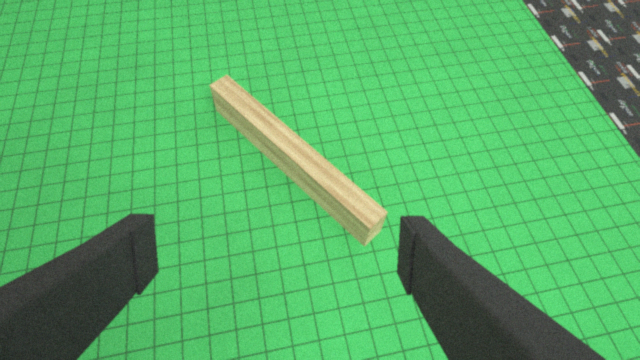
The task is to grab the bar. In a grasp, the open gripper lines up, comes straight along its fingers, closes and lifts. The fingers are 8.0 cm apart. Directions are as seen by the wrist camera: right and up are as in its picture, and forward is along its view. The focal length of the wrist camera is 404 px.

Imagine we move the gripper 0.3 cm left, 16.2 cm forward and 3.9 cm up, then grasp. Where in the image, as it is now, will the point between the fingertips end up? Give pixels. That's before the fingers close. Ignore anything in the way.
[296, 155]

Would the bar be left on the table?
No.

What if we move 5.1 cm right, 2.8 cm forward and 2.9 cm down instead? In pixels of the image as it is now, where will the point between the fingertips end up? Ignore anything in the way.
[411, 305]

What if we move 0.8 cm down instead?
[278, 269]

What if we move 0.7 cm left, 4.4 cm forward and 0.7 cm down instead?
[272, 243]

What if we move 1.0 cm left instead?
[248, 243]

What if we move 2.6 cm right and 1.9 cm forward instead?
[352, 236]

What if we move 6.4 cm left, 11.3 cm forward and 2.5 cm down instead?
[193, 256]

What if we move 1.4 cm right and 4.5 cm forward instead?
[319, 227]

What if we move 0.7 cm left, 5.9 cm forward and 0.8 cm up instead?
[275, 206]
